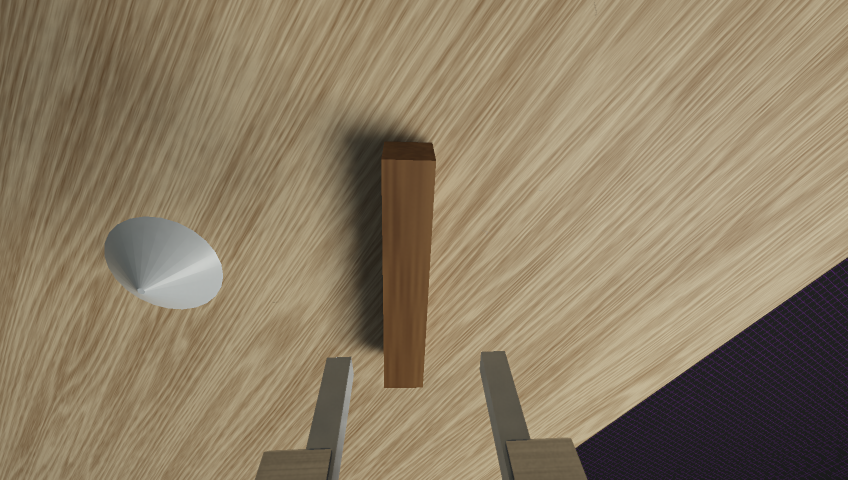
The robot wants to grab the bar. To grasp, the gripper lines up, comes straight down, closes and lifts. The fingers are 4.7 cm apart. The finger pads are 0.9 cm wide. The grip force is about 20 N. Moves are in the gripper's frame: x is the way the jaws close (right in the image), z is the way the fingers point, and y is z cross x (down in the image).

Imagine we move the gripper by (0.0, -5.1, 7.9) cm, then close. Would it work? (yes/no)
yes
